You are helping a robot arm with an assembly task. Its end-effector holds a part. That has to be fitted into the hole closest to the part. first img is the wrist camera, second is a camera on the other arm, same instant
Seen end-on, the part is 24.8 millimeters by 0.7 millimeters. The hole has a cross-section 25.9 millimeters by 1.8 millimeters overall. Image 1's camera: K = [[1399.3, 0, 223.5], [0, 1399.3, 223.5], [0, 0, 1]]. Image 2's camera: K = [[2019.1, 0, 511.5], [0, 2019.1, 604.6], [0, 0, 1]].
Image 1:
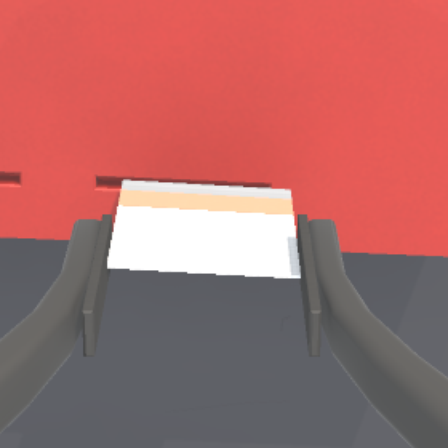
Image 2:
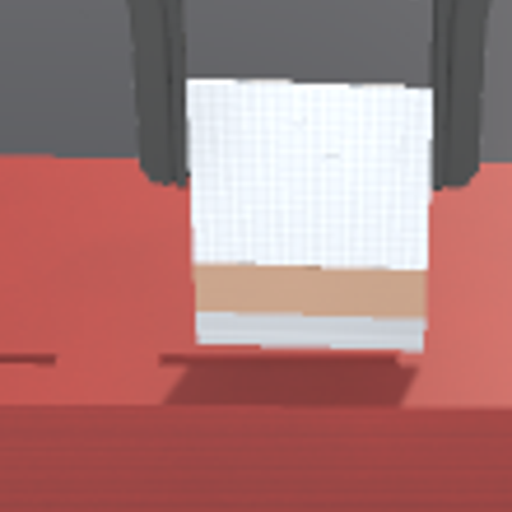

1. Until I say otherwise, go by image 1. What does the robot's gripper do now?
Move the part 4 mm left and 1 mm to the far side. Then slide it straight in.
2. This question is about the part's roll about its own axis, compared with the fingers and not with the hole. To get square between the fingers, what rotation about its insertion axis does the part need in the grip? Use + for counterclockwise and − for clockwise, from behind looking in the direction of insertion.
3°
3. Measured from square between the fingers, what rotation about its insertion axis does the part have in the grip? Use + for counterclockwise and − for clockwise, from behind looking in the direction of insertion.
-3°
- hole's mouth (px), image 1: [182, 186]
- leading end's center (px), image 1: [206, 186]
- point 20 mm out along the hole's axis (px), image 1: [175, 238]
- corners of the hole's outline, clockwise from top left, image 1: [95, 177], [269, 184], [269, 196], [95, 188]
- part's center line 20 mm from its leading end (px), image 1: [205, 239]
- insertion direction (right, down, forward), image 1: [0.02, -0.37, 0.93]
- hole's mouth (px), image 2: [278, 359]
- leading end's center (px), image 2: [311, 345]
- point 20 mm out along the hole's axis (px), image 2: [272, 194]
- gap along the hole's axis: 1 mm
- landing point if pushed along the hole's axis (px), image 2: [311, 356]
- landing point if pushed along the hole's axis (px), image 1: [207, 183]
